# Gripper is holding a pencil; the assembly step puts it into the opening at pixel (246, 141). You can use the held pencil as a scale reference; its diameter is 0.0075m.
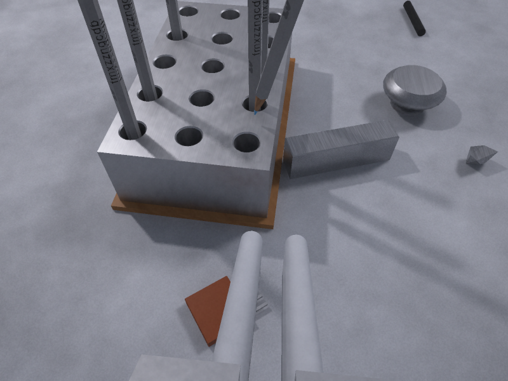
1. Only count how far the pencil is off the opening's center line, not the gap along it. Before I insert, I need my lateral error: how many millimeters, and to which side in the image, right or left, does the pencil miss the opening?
4.6 mm, right
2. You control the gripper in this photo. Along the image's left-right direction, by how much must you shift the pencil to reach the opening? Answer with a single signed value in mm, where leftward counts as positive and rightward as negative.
+4.6 mm
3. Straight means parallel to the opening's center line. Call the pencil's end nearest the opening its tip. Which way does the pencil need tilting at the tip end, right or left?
Right
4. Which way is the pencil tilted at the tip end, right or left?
Left
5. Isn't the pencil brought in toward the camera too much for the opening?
No
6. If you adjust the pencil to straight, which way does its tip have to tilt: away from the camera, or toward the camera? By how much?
Toward the camera, 6 degrees
